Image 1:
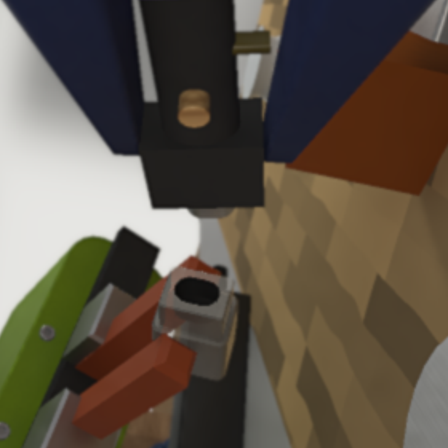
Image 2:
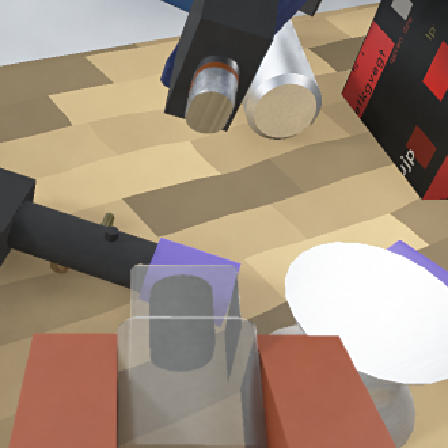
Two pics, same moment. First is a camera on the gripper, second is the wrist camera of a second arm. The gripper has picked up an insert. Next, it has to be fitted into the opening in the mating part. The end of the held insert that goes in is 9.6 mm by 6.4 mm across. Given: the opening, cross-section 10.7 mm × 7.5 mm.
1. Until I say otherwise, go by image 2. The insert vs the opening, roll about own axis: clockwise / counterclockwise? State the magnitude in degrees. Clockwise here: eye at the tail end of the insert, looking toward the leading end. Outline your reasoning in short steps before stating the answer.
Across its leading end, its midline runs from (189, 107) to (228, 119)
Matched to the opening, that would run from (188, 110) to (229, 115)
So it's rolled about 13° counterclockwise
Answer: counterclockwise, 13°
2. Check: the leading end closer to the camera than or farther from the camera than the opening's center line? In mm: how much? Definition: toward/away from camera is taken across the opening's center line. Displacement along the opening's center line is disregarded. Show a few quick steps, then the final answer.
Image 2: leading end at (208, 113), opening at (180, 300)
Image 1: leading end at (211, 205), opening at (197, 291)
Let g be the gap along the axis, d the offset away from image 2's camera, and s the offset to the right in image 2
s ≈ 5.2 mm
In image 2 it looks 27.6 mm out along the axis: 0.83 g - 0.56 d + 0.02 s = 27.6
In image 1 it looks 1.8 mm across the axis (right is positive): 0.95 d - 0.32 s = 1.8
Solving: g = 35.6 mm, d = 3.6 mm
Answer: farther, 3.6 mm
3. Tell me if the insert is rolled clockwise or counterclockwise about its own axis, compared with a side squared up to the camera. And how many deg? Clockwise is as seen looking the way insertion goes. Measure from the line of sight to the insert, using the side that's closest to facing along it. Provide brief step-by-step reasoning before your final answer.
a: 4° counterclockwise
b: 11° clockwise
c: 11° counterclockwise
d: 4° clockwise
Across its leading end, its midline runs from (189, 107) to (228, 119)
Square to the camera, that would run from (188, 110) to (228, 116)
So it's rolled about 11° counterclockwise
Answer: c
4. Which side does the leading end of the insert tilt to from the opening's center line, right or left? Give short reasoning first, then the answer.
Leading end at (208, 113)
20 mm back along its center line: (225, 20)
If it were straight, that would be at (202, 25)
The difference has a component of 23.2 px right
At about 6.28 px/mm, that's 23.2 / 6.28 = 3.7 mm
Its tail end leans asin(3.7 / 20) = 11° that way, so its leading end points left
Answer: left
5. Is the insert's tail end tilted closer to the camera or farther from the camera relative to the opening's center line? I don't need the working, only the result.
closer
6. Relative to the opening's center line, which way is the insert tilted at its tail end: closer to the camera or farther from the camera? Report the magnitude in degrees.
closer, 3°
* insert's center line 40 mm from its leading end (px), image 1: (193, 57)
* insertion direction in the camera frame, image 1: [-0.02, 0.72, 0.70]
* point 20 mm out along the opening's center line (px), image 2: (175, 178)
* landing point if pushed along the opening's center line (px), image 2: (223, 314)
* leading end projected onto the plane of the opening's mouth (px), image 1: (204, 313)
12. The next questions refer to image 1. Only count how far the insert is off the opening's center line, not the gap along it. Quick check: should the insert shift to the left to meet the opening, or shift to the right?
It should shift to the left.
